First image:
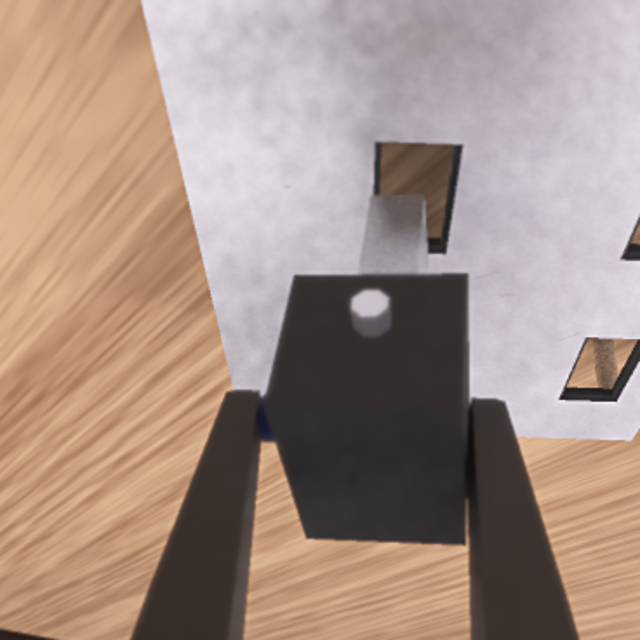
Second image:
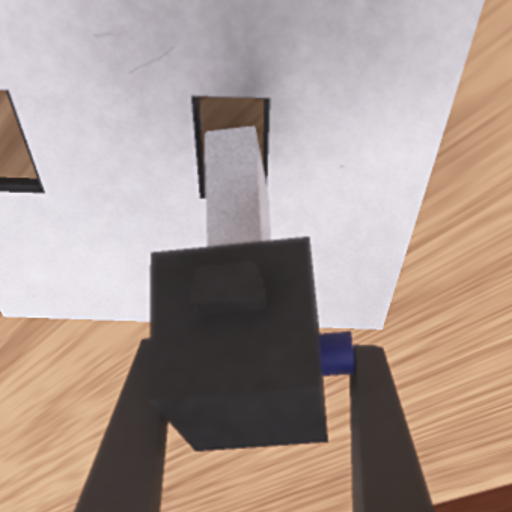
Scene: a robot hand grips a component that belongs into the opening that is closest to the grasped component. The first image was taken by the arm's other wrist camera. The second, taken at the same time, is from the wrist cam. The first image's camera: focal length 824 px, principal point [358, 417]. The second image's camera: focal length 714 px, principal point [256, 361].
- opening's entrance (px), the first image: [413, 202]
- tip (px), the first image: [402, 243]
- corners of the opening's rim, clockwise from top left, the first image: [381, 147], [455, 149], [440, 250], [377, 248]
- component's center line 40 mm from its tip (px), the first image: [376, 459]
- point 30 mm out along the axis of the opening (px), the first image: [413, 370]
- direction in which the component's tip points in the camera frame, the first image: [0.11, -0.78, 0.61]
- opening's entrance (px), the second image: [232, 152]
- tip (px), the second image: [238, 164]
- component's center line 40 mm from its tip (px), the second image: [248, 401]
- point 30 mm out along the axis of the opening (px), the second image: [221, 300]
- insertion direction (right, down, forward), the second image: [0.03, -0.87, 0.49]
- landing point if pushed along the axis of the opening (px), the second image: [240, 139]
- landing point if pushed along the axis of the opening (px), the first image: [402, 215]

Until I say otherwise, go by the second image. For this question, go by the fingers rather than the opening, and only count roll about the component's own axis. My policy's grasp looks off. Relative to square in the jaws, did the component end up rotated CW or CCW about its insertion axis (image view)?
CCW

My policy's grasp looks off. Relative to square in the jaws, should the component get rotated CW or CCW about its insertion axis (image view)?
CW

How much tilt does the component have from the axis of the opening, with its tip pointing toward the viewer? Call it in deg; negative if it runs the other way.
9

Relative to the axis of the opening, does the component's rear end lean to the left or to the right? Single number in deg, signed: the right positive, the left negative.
5

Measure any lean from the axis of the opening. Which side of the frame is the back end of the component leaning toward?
Right

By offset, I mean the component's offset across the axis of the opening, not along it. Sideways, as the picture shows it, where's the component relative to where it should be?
Too far right

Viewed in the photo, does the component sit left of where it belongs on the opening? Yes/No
No

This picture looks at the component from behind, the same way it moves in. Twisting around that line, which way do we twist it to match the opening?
Clockwise.

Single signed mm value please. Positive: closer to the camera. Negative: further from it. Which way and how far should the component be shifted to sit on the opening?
-3.0
